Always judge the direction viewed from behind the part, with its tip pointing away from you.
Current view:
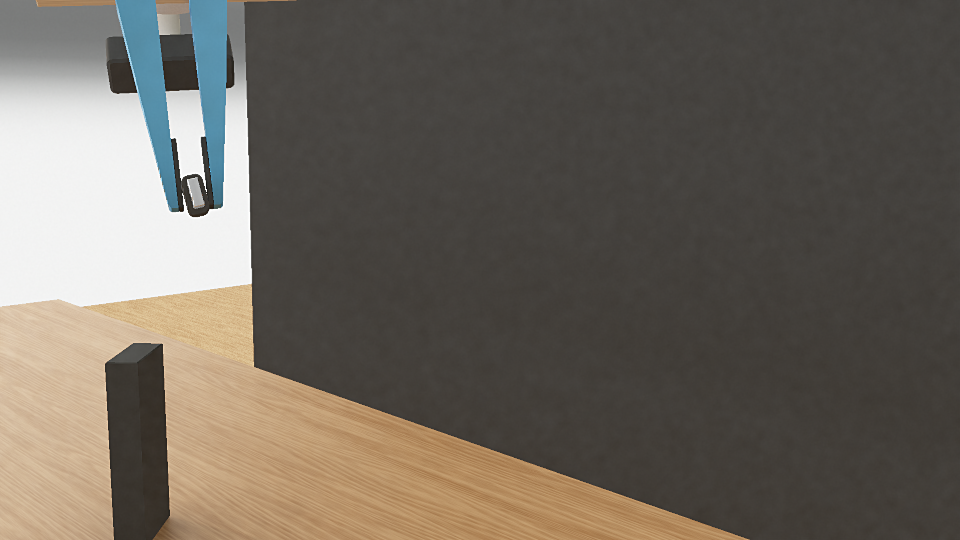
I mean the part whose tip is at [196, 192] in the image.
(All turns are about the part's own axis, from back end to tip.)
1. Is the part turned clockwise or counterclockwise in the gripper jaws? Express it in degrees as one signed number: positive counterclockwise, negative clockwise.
-9
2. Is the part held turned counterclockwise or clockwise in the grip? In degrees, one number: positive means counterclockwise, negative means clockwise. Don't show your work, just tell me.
-9
